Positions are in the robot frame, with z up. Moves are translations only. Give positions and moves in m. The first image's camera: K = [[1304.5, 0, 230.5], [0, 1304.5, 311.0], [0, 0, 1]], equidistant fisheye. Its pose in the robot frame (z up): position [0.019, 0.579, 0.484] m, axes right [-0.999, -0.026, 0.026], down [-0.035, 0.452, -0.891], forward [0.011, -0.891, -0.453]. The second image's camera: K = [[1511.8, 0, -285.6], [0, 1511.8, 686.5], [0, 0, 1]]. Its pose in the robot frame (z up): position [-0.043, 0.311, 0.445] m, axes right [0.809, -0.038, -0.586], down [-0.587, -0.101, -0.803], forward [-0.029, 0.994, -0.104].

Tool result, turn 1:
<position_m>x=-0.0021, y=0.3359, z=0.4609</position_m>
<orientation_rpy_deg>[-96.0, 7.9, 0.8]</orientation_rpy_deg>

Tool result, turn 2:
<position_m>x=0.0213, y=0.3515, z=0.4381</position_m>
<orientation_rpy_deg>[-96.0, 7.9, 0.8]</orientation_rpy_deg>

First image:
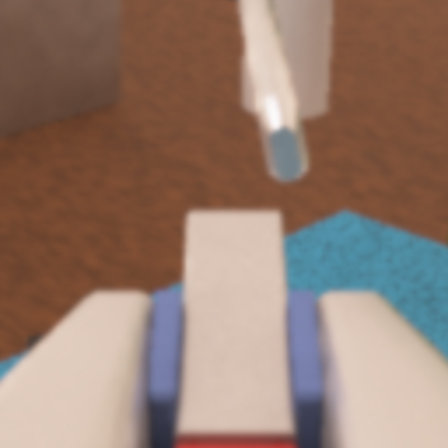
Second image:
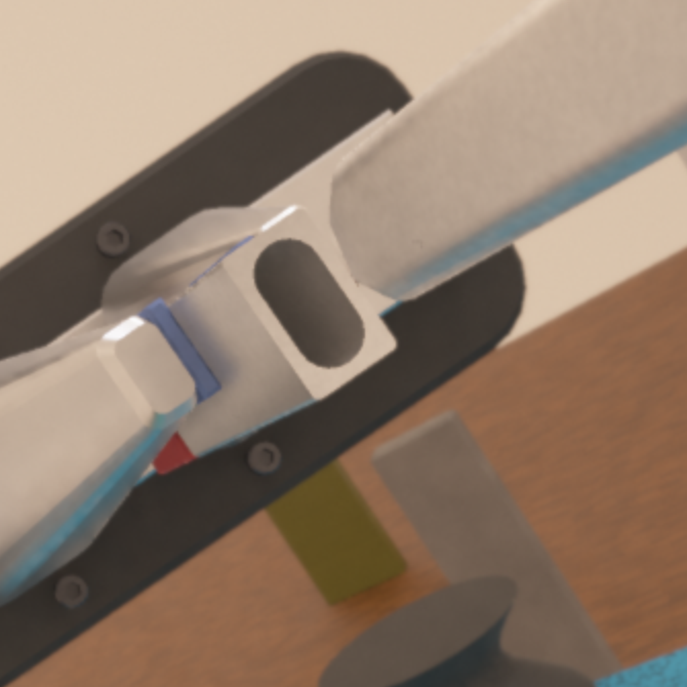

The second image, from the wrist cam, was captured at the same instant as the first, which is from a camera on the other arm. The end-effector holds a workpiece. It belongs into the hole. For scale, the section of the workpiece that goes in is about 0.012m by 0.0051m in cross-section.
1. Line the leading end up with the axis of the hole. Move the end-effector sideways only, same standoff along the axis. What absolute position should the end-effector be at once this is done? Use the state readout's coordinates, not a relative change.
x=0.0275, y=0.3514, z=0.4358
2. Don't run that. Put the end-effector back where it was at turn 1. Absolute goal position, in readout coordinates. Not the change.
x=-0.0021, y=0.3359, z=0.4609
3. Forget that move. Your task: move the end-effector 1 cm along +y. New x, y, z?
x=0.0213, y=0.3615, z=0.4381
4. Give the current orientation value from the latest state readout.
[-96.0, 7.9, 0.8]
